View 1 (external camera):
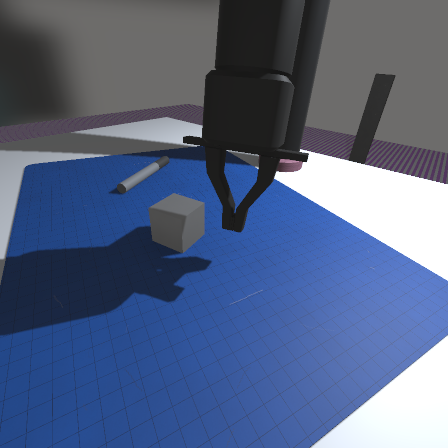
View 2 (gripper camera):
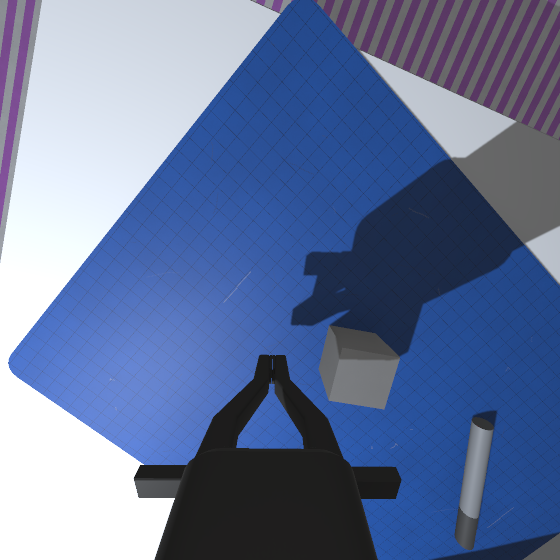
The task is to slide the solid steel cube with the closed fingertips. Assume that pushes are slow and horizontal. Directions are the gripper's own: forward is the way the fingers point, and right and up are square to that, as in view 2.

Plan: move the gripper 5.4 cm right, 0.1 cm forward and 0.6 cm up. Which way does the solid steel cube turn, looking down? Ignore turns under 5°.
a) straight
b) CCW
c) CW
c
